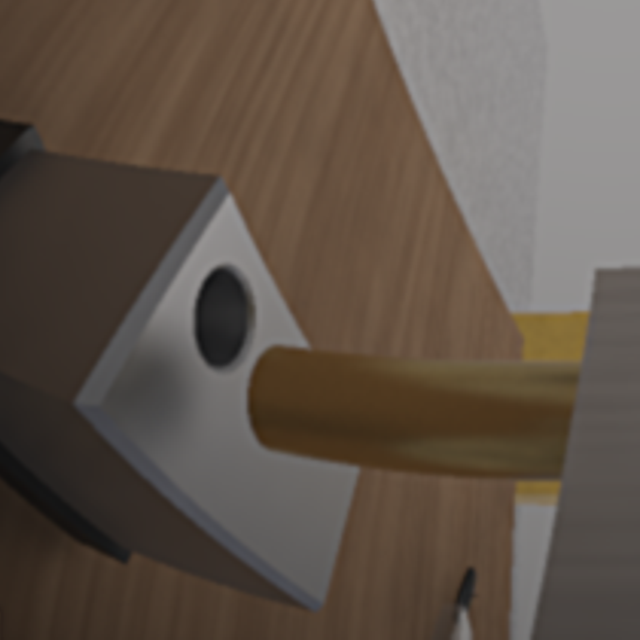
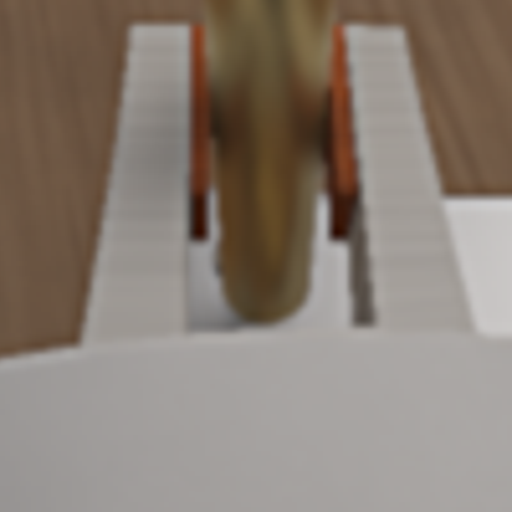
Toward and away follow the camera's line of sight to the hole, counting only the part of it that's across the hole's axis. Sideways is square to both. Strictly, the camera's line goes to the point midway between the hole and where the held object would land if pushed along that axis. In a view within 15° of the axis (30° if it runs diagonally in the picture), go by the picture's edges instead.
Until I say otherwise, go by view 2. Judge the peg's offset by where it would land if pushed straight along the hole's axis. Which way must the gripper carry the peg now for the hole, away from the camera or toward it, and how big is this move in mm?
Away from the camera, 9.8 mm.
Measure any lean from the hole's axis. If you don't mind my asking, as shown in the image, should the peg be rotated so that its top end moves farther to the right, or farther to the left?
Its top end should move 2° farther to the right.
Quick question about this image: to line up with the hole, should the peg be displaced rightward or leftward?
It should be displaced leftward.
